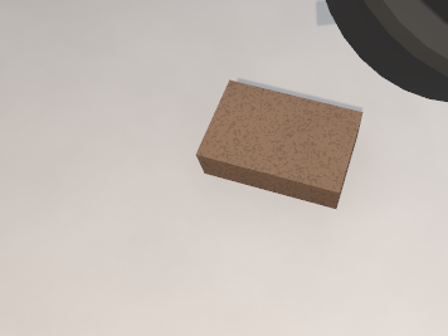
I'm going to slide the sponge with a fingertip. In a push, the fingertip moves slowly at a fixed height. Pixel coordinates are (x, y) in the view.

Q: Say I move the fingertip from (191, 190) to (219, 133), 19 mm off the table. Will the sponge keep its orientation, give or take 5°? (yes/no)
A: no
